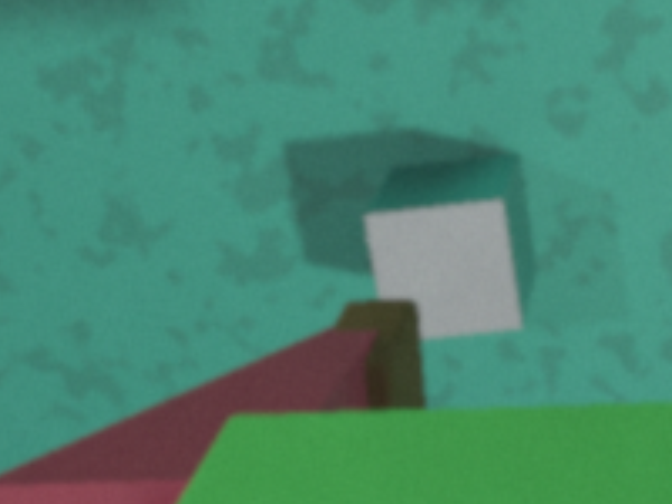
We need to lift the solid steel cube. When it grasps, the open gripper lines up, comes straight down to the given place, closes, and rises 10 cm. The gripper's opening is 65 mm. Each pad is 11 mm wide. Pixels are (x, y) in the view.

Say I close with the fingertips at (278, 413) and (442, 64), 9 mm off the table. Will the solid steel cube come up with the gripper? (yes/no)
no
